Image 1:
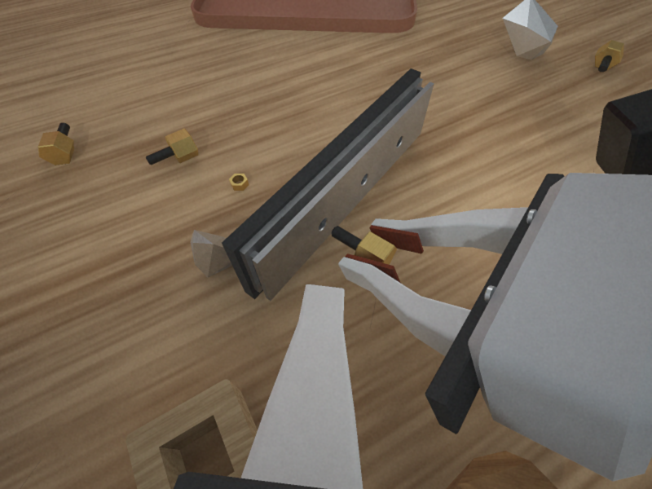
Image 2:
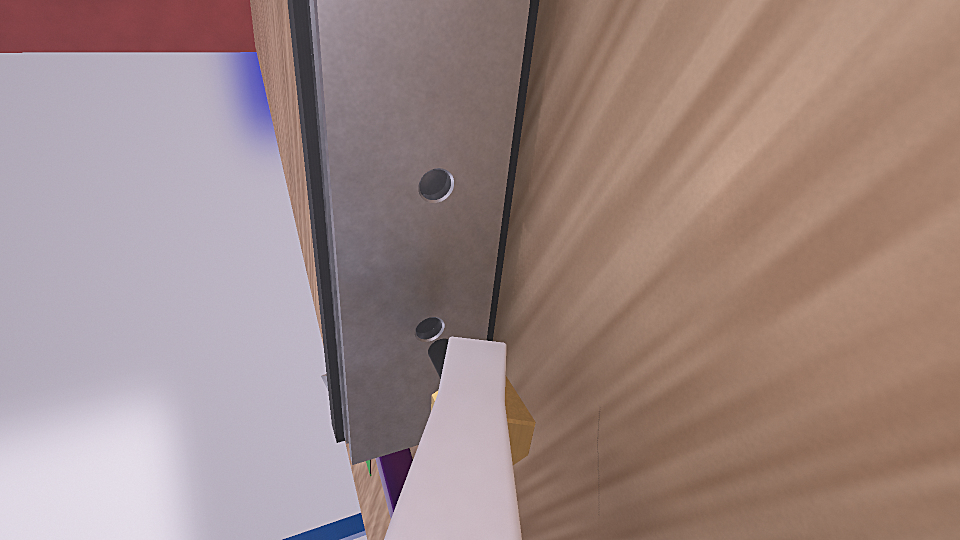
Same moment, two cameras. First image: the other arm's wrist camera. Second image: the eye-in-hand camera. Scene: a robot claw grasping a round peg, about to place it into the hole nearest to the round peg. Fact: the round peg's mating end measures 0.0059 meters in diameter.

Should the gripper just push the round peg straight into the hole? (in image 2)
Yes. It's lined up and straight, so guide it straight in.
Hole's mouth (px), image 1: (323, 224)
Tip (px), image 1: (333, 230)
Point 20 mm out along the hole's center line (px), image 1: (357, 245)
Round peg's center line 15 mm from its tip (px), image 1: (360, 246)
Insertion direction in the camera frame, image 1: [-0.80, -0.50, 0.33]
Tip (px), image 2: (439, 346)
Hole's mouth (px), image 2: (429, 329)
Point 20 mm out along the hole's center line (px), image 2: (463, 391)
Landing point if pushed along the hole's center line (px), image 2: (429, 328)
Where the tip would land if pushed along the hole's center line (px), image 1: (323, 224)
